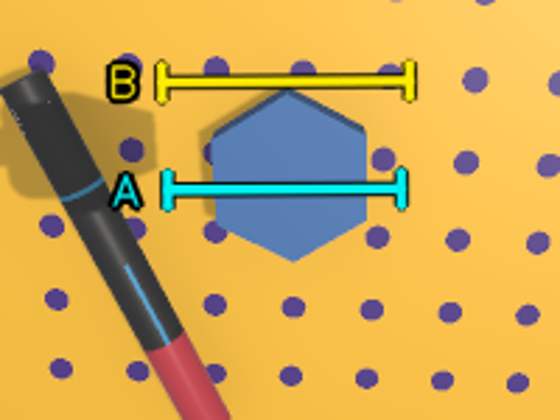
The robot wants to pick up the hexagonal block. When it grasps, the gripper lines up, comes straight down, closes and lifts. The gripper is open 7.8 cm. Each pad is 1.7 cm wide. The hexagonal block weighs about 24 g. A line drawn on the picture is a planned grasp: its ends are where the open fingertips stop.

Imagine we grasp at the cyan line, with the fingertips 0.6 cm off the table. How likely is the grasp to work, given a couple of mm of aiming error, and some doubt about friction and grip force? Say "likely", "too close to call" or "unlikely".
likely
